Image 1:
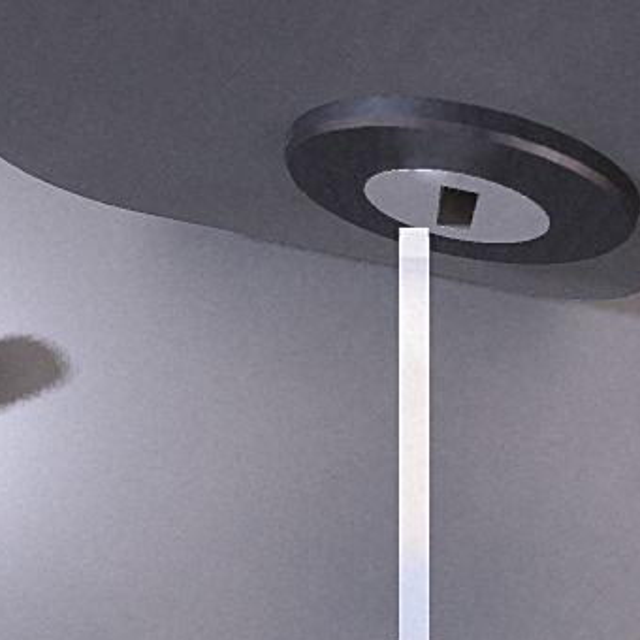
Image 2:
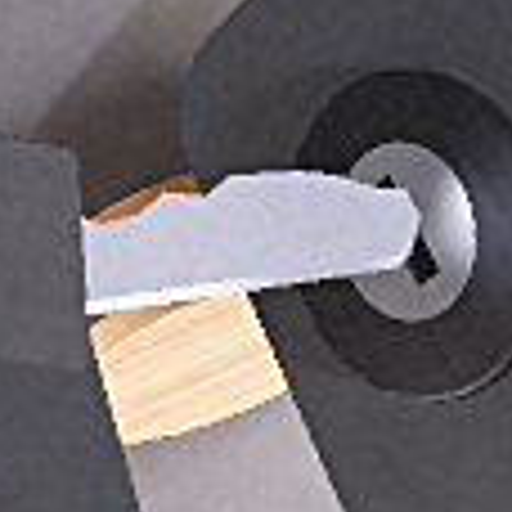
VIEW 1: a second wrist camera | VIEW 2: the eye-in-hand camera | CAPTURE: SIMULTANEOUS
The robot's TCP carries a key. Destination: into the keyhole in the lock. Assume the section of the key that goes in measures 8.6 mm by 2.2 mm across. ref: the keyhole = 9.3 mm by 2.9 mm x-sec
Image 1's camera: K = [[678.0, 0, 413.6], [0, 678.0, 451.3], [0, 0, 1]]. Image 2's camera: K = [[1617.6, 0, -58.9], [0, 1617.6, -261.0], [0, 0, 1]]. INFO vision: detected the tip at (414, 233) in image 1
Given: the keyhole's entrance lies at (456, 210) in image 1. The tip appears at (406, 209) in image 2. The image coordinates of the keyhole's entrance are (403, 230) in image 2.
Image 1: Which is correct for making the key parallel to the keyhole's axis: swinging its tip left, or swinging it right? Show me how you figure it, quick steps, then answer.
Tip at (414, 233)
30 mm back along its center line: (414, 615)
If it were straight, that would be at (338, 606)
The difference has a component of 75.8 px right
At about 12.64 px/mm, that's 75.8 / 12.64 = 6.0 mm
Its rear end leans asin(6.0 / 30) = 12° that way, so its tip points left
=> Right

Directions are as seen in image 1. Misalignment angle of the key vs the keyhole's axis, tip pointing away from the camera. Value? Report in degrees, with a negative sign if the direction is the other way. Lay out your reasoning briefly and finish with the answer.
If it were straight, the key would be seen about 74° from end-on
It's seen about 73° from end-on
Its rear end leans 74 - 73 = 1° toward the camera, so its tip points away from the camera
=> +1

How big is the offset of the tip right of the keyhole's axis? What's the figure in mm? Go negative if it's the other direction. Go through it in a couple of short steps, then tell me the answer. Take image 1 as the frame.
Tip at (414, 233), keyhole at (456, 210)
Gap along the axis ≈ 2.4 mm
Pushed straight in, it lands at (420, 203)
Its miss has a component of 36.8 px left
Scale that way ≈ 12.83 px/mm
Offset = 36.8 / 12.83 = 2.9 mm
=> -2.9
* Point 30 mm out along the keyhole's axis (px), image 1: (379, 585)
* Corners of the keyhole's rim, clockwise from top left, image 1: (440, 184), (480, 192), (469, 231), (436, 224)
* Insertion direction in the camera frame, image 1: [0.20, -0.98, -0.03]
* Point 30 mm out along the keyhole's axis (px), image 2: (141, 226)
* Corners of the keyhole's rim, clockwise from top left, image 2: (367, 191), (388, 173), (440, 271), (418, 288)
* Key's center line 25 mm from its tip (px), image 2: (156, 242)
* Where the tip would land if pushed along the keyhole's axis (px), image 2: (424, 210)

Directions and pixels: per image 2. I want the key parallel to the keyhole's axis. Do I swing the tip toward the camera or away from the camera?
Away

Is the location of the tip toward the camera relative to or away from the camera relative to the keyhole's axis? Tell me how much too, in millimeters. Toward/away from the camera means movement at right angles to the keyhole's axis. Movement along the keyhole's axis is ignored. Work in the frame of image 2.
Toward, 2.4 mm

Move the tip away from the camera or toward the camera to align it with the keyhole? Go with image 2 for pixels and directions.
Away
